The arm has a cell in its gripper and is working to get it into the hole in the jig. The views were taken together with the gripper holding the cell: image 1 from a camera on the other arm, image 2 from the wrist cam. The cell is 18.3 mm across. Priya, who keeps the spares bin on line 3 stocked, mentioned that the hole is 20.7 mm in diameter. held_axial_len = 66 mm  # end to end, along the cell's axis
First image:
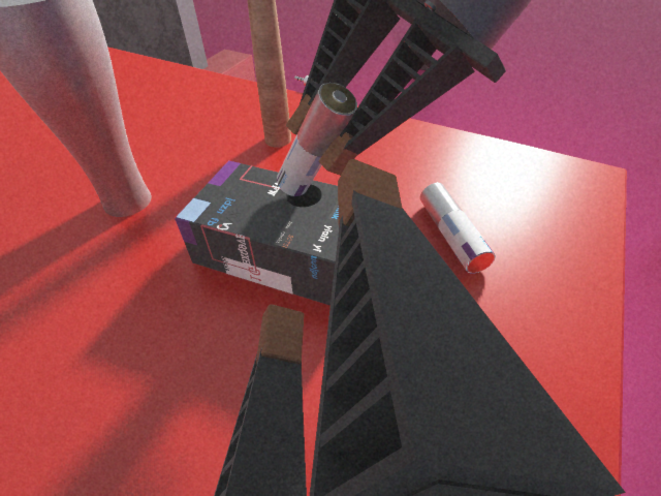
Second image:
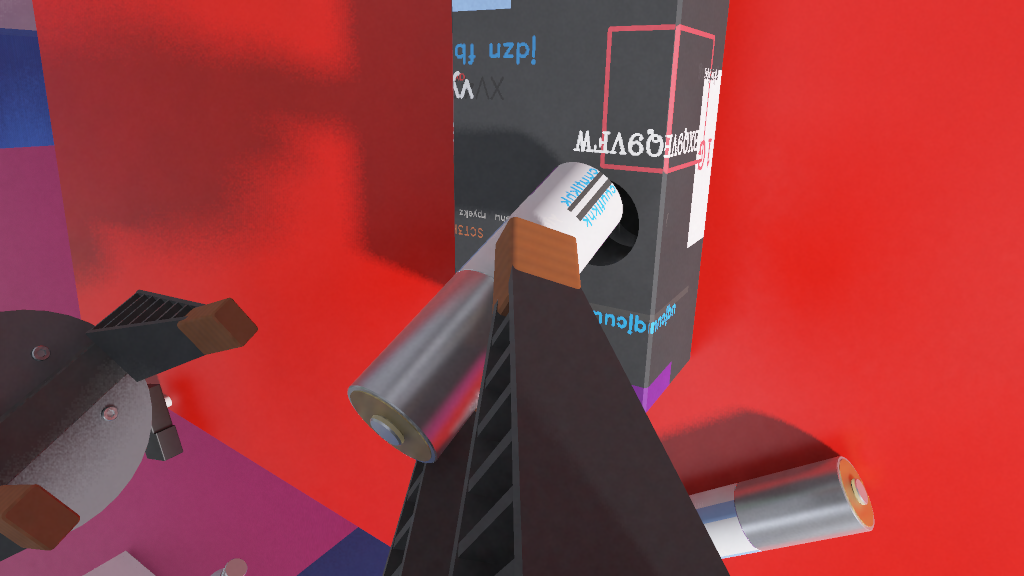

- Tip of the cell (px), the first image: (292, 182)
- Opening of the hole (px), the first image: (303, 195)
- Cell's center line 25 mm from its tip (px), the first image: (307, 155)
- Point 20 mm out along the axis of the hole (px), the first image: (301, 165)
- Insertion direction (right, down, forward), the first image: [0.01, 0.68, 0.73]
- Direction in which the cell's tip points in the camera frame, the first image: [-0.39, 0.43, 0.82]
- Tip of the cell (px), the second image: (585, 197)
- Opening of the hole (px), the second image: (596, 222)
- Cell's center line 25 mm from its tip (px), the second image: (523, 269)
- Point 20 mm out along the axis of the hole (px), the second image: (555, 239)
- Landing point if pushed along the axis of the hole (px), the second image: (598, 193)
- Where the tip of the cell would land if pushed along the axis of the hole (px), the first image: (293, 192)
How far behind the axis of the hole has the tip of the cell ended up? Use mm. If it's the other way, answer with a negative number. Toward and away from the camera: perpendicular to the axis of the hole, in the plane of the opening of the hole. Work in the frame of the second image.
-3
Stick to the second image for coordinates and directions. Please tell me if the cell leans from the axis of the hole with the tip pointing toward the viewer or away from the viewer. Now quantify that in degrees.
17° toward
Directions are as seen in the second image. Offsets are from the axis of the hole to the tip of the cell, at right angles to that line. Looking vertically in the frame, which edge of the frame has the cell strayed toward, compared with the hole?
The top edge
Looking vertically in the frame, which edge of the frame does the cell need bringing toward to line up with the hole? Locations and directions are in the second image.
The bottom edge
